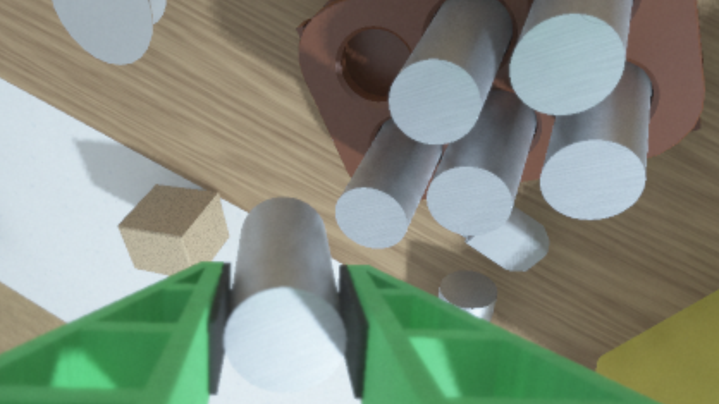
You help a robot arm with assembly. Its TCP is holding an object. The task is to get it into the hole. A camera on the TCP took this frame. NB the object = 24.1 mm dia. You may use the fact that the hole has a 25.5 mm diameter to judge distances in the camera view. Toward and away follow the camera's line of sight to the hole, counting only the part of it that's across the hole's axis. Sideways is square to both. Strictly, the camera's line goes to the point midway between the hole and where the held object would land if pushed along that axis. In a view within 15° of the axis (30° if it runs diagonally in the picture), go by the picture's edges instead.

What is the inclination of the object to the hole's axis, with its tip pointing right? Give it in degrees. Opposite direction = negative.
-11
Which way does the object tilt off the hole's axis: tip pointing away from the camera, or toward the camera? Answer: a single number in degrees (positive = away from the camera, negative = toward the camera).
29
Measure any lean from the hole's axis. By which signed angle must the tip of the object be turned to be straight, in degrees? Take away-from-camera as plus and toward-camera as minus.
-29°
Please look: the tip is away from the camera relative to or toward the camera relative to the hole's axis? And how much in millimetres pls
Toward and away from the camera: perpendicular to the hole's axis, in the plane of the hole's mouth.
13.0 mm away
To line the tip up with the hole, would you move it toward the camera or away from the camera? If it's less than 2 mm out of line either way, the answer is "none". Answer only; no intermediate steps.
Toward
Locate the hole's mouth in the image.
(374, 68)
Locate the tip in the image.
(283, 238)
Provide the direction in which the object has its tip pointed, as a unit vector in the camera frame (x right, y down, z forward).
[0.02, -0.46, 0.89]
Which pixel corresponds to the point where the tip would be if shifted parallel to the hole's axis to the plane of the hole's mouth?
(368, 106)
